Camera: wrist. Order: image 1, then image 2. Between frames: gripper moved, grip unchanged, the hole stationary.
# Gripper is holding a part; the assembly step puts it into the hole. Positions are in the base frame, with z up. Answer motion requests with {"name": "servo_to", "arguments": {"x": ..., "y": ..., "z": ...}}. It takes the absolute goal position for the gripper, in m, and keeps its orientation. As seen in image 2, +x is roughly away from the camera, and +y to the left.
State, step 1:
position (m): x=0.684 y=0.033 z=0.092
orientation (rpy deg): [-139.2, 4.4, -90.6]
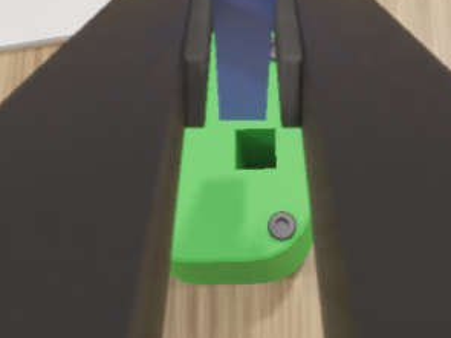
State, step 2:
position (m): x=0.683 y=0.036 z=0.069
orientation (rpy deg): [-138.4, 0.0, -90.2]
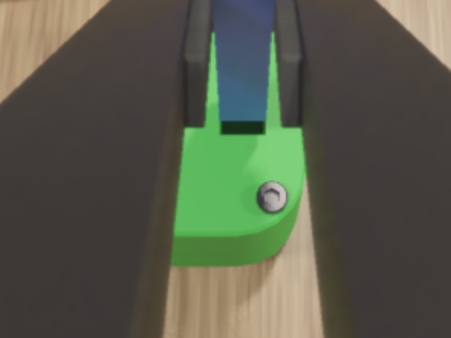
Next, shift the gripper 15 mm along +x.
{"name": "servo_to", "arguments": {"x": 0.698, "y": 0.036, "z": 0.069}}

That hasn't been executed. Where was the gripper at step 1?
x=0.684 y=0.033 z=0.092

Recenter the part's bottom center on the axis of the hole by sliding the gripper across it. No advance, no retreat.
{"name": "servo_to", "arguments": {"x": 0.683, "y": 0.036, "z": 0.069}}
